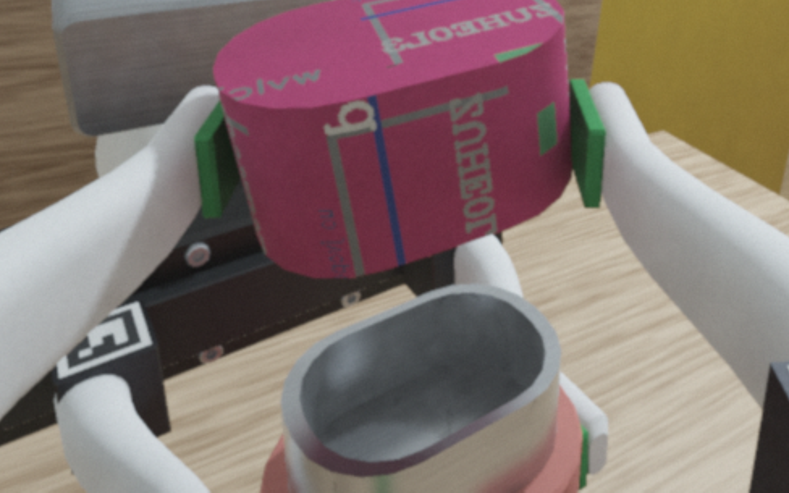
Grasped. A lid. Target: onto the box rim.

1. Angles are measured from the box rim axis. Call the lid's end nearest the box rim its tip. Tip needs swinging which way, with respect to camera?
Toward the camera.
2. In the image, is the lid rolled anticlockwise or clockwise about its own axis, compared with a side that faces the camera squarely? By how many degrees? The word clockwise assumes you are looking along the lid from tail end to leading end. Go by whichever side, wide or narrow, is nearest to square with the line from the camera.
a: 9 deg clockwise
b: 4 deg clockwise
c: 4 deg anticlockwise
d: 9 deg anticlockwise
d
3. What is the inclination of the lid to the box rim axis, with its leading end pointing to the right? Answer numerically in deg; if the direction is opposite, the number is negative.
7
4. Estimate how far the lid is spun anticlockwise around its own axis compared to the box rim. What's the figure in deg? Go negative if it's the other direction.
-13
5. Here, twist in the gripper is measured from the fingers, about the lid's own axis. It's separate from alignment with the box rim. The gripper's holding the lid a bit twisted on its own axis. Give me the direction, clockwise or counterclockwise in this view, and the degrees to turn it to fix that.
Clockwise, 17°
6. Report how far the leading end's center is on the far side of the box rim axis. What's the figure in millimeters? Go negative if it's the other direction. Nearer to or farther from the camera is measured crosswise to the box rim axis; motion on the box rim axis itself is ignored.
7
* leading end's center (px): (418, 182)
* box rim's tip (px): (427, 365)
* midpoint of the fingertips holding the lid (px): (412, 115)
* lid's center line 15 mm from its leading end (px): (404, 92)
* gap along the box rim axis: 26 mm
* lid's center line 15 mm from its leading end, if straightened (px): (417, 87)
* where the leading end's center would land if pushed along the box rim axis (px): (420, 331)
